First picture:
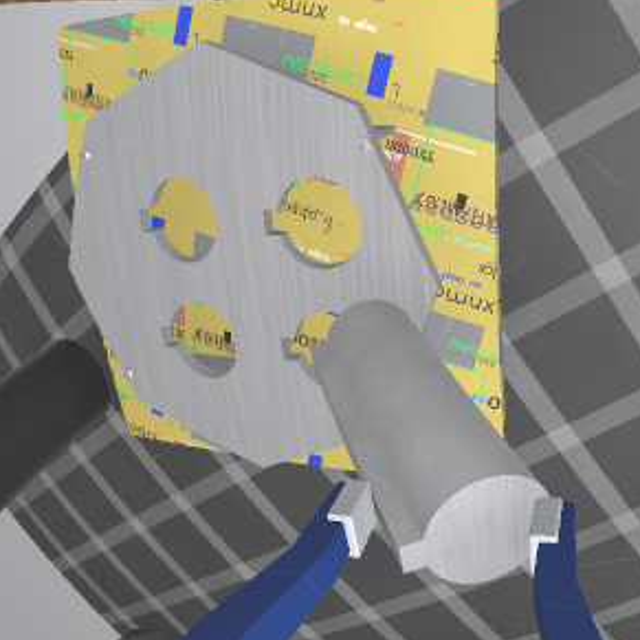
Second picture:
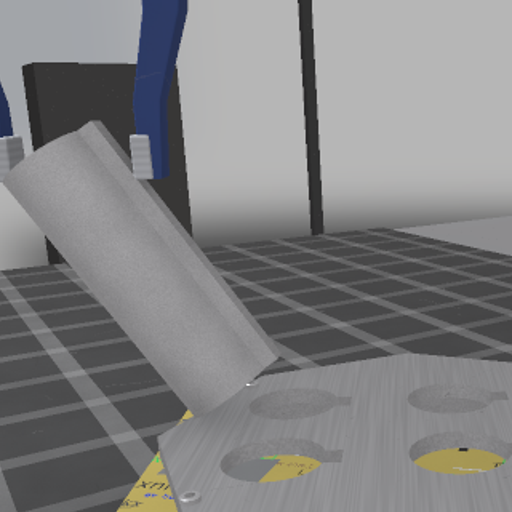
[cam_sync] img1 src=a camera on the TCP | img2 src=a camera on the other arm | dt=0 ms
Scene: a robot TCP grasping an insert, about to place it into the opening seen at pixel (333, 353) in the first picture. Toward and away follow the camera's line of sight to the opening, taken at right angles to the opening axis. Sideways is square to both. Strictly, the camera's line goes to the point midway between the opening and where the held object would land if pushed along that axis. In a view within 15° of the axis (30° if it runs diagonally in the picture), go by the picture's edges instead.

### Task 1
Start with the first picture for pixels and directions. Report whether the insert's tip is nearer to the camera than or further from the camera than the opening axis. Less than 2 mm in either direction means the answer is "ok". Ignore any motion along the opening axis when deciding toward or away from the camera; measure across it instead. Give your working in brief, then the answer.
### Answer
The first picture: tip at (370, 343), opening at (333, 353)
The second picture: tip at (232, 389), opening at (293, 403)
Let g be the gap along the axis, d the offset away from the first picture's camera, and s the offset to the right in the first picture
s ≈ 9.1 mm
In the first picture it looks -12.3 mm out along the axis: 0.59 g + 0.81 d - 0.02 s = -12.3
In the second picture it looks 7.6 mm out along the axis: 0.94 g + 0.23 d + 0.26 s = 7.6
Solving: g = 11.2 mm, d = -23.1 mm
Answer: Nearer
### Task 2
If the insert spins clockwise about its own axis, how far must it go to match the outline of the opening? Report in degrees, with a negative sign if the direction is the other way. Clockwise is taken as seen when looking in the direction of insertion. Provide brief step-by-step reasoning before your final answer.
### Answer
Across its tip, its midline runs from (318, 354) to (421, 332)
Matched to the opening, that would run from (318, 354) to (421, 332)
So it's rolled about 0°
Answer: 0
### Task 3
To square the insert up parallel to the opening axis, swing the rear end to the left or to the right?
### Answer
Left
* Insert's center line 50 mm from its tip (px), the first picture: (411, 411)
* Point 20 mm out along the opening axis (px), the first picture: (313, 376)
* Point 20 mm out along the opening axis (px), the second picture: (290, 356)
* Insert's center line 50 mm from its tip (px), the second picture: (150, 287)
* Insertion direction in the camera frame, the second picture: [0.02, 0.97, 0.24]
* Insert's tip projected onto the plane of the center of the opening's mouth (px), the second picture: (234, 415)
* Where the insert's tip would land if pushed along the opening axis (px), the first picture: (380, 330)
